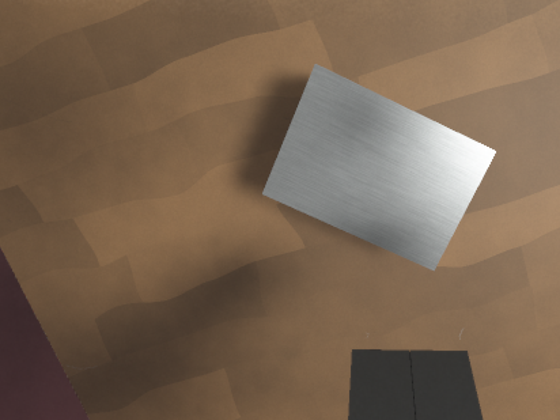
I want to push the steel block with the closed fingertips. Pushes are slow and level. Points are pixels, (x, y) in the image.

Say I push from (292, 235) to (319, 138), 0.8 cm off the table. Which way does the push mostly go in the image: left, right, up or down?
up

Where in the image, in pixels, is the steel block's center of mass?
(377, 167)

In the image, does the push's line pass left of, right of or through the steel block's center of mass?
Left of it

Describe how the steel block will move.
It slides, and turns clockwise by about 40° (seen from above).
